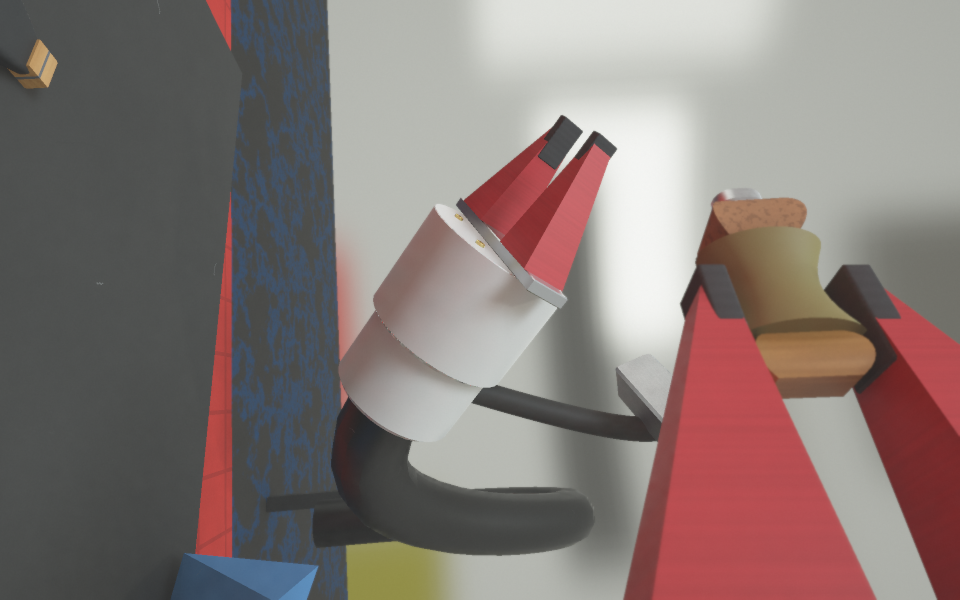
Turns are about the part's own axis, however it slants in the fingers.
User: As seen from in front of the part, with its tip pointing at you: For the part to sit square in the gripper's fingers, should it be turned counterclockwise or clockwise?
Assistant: Counterclockwise

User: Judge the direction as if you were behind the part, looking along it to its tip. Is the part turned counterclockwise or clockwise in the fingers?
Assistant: Counterclockwise

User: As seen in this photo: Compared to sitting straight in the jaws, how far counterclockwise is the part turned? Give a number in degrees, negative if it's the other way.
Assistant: 5
